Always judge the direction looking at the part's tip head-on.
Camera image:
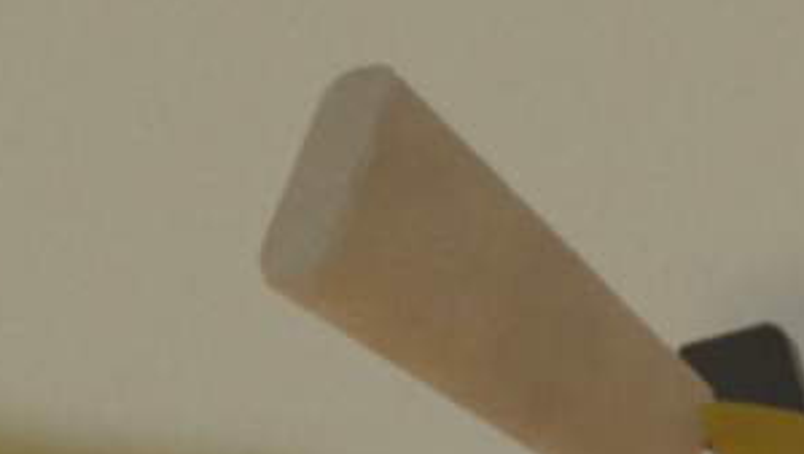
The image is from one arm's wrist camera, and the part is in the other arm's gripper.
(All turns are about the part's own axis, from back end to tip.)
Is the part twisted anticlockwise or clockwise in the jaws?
clockwise
